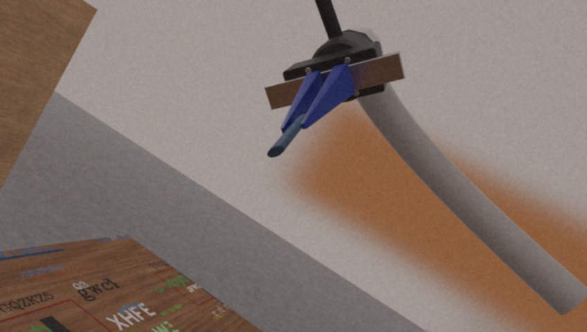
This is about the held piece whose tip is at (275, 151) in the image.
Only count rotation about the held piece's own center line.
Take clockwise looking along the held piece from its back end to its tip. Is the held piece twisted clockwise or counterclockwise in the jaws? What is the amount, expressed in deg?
clockwise, 15.5 deg
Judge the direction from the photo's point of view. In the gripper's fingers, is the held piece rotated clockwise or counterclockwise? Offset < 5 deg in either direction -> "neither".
counterclockwise
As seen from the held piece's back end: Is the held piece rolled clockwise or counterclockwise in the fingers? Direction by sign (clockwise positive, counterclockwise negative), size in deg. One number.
15.5
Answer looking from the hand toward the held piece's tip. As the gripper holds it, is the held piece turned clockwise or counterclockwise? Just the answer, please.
clockwise
